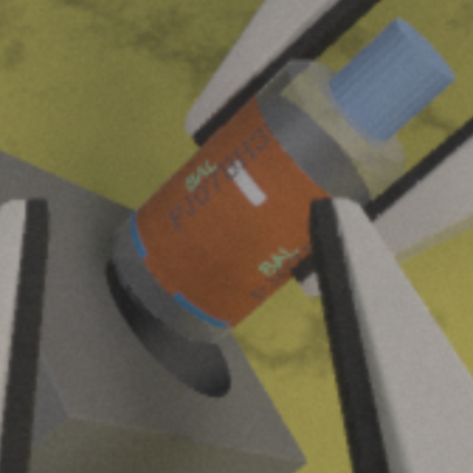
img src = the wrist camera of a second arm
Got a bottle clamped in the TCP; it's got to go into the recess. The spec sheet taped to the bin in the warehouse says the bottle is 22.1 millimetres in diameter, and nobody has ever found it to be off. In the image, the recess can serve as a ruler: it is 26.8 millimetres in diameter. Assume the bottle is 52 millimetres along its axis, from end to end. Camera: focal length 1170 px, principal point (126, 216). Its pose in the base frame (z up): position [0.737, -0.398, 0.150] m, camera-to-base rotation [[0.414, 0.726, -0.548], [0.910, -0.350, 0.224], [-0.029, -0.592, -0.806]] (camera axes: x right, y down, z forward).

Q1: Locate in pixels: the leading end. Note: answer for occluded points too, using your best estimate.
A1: (160, 291)
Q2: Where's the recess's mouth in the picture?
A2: (169, 325)
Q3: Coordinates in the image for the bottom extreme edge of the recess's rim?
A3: (227, 392)
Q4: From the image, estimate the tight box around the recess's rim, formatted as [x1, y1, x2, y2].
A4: [106, 256, 230, 397]
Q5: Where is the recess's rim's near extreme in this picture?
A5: (145, 347)
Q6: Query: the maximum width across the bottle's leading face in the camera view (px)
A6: 122
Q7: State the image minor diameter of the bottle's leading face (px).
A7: 53
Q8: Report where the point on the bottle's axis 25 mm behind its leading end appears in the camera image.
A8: (280, 181)
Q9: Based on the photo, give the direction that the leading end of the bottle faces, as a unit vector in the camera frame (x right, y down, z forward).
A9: [-0.65, 0.63, 0.41]
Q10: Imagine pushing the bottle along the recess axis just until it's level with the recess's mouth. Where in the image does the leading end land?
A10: (143, 306)
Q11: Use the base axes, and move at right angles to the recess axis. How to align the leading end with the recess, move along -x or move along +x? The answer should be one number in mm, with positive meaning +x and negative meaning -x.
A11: +2.3
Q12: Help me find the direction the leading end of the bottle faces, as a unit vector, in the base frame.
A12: [-0.04, -0.72, -0.69]
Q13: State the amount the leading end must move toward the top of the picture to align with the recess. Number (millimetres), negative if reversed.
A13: -4.7
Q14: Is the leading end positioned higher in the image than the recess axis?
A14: Yes
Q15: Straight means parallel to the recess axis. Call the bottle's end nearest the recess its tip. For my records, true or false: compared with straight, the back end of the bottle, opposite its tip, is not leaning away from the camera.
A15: True
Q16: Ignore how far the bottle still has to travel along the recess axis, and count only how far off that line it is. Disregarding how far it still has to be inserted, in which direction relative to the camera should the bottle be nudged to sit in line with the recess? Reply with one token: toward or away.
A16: away
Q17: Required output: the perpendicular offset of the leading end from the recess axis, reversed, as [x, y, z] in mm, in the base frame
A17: [2.3, 3.2, -4.2]
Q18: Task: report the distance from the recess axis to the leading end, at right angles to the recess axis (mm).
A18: 5.8
